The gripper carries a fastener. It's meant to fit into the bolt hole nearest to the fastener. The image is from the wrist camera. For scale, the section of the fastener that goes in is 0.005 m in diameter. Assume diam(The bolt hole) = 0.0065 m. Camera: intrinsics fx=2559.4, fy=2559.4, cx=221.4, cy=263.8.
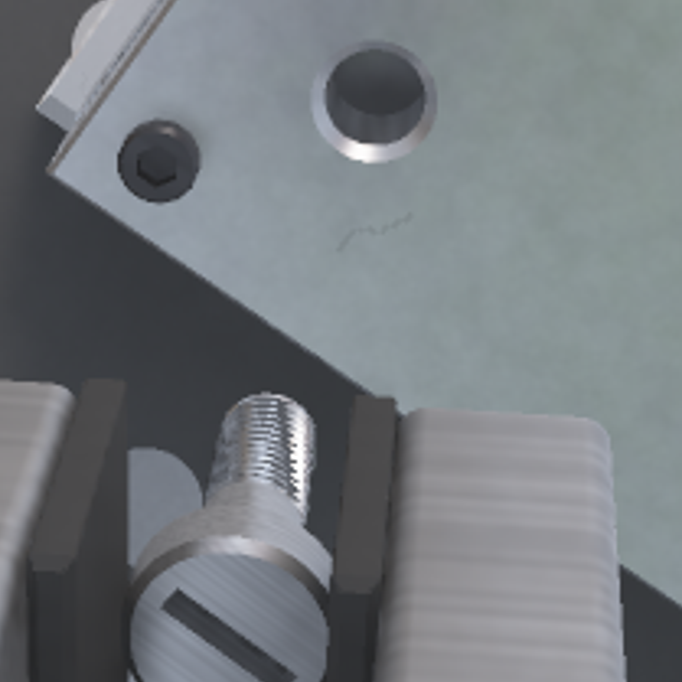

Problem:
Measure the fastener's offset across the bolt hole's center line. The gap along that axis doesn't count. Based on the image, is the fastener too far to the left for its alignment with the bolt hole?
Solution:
Yes

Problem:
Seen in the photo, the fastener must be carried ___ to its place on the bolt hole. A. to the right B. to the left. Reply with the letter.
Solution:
A

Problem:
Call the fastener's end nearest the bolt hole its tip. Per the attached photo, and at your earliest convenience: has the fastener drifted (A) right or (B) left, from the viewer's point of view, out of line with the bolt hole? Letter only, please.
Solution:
B

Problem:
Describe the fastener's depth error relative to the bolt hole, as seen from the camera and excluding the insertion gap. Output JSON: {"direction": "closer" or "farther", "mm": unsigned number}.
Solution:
{"direction": "farther", "mm": 5.6}

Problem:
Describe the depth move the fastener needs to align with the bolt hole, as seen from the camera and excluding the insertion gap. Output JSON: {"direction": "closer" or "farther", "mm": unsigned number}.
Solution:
{"direction": "closer", "mm": 5.6}

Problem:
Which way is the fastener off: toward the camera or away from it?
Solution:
Away from the camera, 5.6 mm.
